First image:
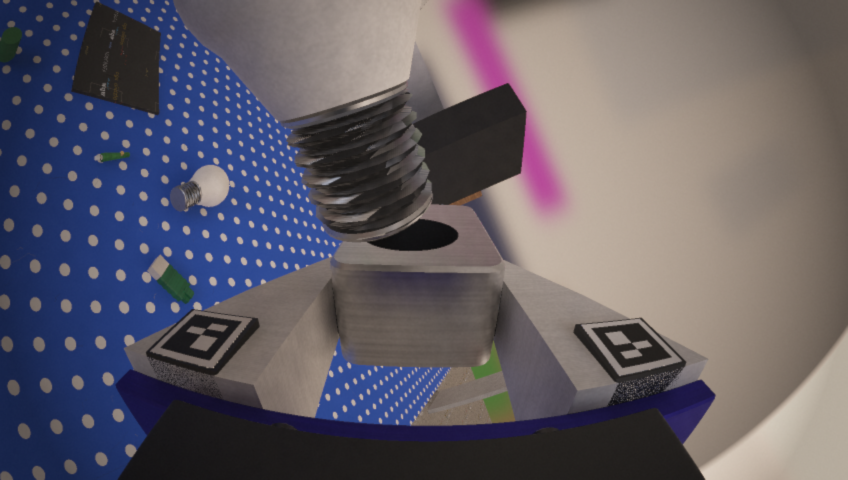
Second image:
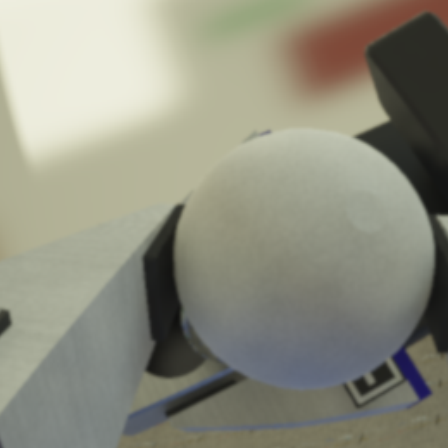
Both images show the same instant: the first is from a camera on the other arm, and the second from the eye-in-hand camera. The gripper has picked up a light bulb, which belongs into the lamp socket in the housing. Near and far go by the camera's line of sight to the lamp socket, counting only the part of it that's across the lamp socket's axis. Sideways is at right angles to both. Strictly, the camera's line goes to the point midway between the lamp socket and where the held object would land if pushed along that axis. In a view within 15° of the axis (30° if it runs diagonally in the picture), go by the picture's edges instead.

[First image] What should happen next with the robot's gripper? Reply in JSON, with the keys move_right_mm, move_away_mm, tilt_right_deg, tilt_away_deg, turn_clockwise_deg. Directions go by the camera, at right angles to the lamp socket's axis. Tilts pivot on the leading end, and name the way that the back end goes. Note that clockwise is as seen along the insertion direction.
{"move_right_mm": 8.0, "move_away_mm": 15.7, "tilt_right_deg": 14, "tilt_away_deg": 16, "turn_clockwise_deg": 0}
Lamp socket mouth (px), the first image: [409, 232]
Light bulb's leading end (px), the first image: [377, 208]
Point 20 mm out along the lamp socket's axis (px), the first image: [410, 160]
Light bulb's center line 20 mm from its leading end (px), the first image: [350, 123]
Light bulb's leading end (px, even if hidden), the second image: [225, 318]
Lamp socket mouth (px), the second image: [169, 332]
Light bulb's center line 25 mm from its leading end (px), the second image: [253, 297]
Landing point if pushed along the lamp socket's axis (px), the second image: [228, 329]
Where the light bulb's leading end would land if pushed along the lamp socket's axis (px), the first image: [378, 254]
